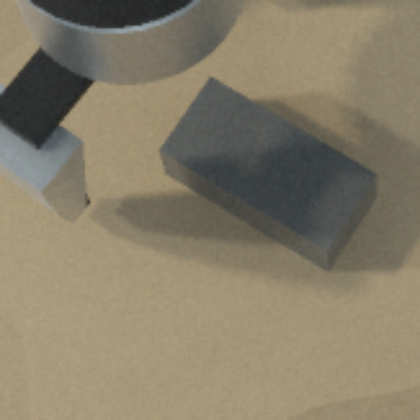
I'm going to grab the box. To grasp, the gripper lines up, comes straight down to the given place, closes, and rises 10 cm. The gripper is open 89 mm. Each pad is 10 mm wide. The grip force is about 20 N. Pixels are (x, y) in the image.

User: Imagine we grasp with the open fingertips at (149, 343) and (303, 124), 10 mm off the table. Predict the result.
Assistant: It's held firmly, and lifts cleanly.
